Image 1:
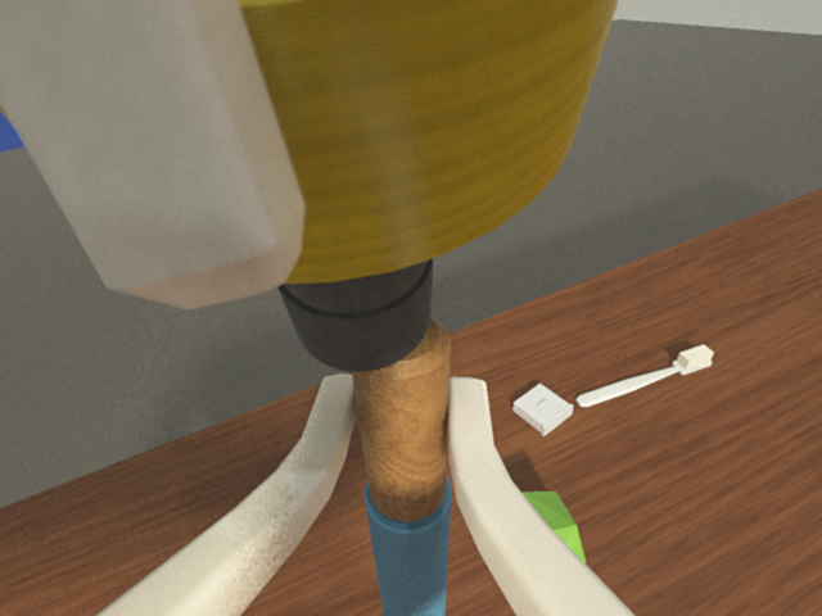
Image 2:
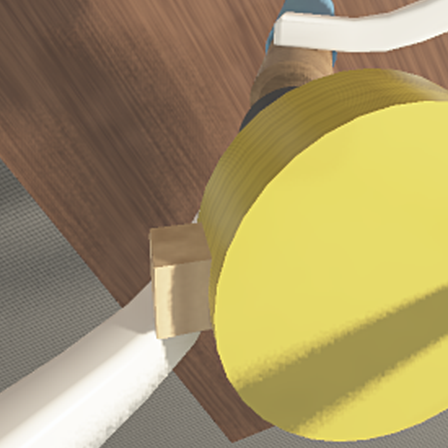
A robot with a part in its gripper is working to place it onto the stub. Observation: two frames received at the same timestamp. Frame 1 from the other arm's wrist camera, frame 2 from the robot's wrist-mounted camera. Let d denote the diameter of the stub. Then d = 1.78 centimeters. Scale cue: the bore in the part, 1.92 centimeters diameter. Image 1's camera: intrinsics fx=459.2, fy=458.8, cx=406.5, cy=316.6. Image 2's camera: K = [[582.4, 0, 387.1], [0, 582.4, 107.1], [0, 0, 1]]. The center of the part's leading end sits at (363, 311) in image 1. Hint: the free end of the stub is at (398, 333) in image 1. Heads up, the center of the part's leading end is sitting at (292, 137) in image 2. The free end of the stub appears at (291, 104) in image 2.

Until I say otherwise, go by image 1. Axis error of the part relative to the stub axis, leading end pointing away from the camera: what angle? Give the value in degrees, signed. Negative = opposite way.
18
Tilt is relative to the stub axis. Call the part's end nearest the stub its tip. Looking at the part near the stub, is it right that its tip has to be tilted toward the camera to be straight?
Yes
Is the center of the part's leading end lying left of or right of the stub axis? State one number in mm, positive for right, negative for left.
-6
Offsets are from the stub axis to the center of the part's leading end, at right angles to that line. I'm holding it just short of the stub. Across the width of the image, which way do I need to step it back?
To the right.
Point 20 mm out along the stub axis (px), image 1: (392, 226)
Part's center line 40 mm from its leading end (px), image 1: (320, 64)
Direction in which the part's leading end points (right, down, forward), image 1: [0.02, 0.55, 0.83]
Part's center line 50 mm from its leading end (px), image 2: (394, 264)
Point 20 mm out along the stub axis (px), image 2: (285, 139)
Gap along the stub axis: 5 mm
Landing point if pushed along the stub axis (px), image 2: (293, 129)
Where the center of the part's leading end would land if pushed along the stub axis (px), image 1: (365, 335)
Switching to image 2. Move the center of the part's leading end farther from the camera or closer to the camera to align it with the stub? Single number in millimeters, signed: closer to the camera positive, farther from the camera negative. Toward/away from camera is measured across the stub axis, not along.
5
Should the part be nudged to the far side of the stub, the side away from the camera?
No
